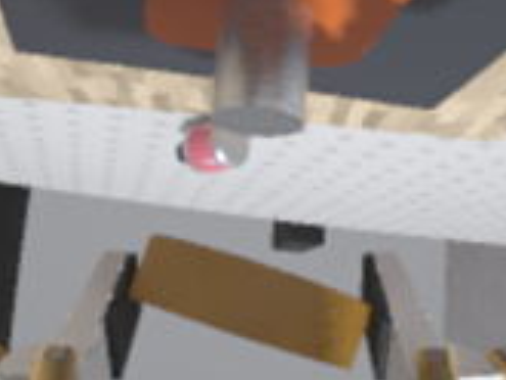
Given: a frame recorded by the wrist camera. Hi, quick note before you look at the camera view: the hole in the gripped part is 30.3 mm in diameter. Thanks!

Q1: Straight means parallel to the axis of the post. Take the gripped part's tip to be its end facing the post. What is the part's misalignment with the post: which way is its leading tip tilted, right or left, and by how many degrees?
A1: Right, 13.6 degrees
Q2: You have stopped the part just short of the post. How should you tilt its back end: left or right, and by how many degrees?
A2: Right, 13.6°
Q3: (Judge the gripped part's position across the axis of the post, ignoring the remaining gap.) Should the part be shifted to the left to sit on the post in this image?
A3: Yes
